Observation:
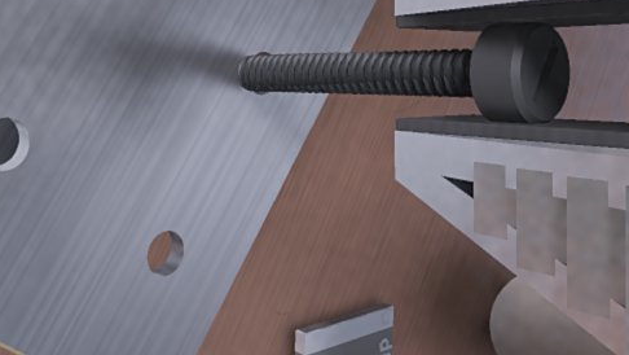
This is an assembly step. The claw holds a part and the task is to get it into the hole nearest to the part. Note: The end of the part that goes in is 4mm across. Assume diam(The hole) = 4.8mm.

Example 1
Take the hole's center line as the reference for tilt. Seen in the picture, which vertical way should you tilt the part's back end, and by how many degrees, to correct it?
Down, 4°

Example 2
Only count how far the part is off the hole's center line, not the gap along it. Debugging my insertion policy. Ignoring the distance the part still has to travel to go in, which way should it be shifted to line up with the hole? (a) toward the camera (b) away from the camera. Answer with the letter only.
b
